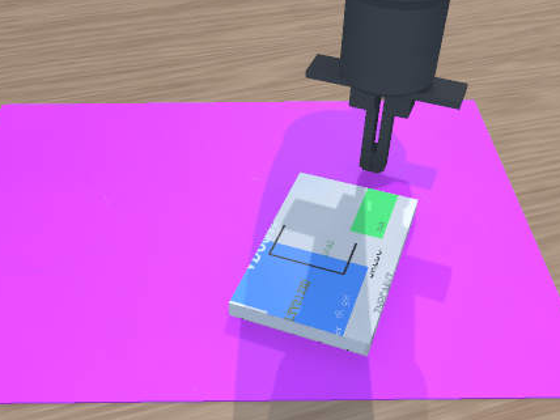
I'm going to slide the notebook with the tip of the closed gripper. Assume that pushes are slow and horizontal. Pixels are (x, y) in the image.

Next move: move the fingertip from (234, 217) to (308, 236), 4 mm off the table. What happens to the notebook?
It slides, and turns clockwise by about 5° (seen from above).

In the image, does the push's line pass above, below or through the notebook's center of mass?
Above it

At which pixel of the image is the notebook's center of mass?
(329, 253)

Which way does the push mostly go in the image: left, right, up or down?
right
